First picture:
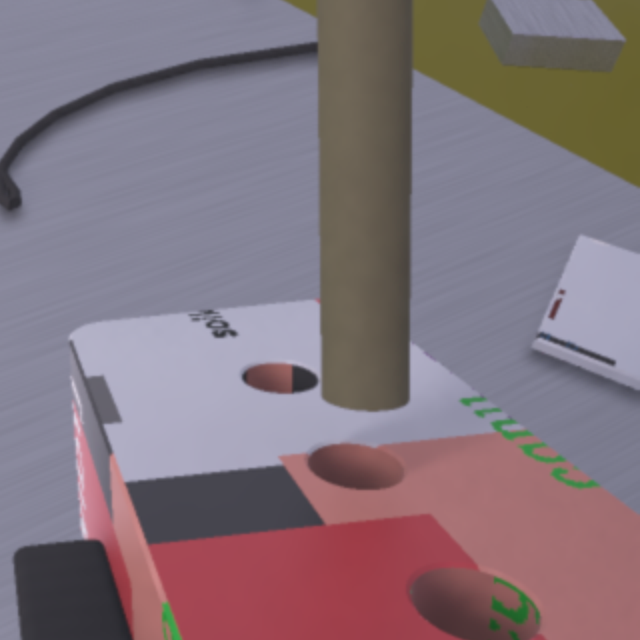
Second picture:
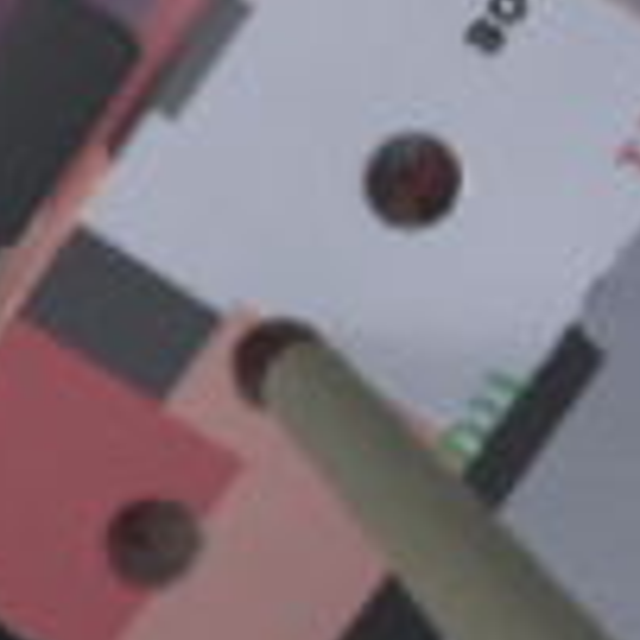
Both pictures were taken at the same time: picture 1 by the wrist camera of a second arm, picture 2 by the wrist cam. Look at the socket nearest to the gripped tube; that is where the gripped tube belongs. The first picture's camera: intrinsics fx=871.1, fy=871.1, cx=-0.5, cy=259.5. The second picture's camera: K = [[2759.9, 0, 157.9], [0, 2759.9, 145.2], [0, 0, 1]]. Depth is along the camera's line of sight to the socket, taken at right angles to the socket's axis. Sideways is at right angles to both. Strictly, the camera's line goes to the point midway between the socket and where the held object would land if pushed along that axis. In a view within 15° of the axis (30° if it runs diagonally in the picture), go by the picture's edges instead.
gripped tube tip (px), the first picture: x=364, y=396
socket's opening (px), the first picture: x=355, y=463
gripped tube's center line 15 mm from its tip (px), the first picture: x=364, y=201
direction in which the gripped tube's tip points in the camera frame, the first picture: [0.08, 0.98, 0.18]
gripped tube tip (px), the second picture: x=309, y=386
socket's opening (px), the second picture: x=281, y=366
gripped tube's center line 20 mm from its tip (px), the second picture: x=374, y=463
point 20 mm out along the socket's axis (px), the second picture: x=316, y=468
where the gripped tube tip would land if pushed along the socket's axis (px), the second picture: x=300, y=362
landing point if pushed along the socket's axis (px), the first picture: x=361, y=455
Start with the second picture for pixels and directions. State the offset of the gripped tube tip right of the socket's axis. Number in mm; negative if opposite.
1.3
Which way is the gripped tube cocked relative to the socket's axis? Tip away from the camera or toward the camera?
away
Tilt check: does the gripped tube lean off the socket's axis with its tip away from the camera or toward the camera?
away
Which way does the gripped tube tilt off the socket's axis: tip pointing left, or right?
left
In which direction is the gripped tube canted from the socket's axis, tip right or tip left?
left
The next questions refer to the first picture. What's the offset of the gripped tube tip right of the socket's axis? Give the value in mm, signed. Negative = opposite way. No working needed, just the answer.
0.4
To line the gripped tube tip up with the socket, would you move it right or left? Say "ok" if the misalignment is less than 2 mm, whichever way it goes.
ok
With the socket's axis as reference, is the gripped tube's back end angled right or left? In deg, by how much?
2 deg left
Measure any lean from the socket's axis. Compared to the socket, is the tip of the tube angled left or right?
Right.
